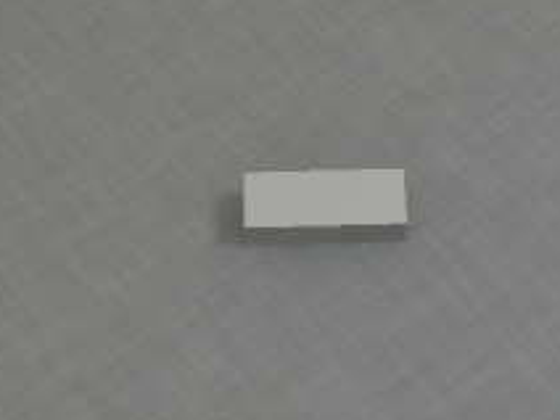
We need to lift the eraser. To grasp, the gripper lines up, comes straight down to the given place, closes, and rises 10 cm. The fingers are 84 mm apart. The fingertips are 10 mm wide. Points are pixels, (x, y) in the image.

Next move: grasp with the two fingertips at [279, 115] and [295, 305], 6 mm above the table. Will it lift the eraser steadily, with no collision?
Yes
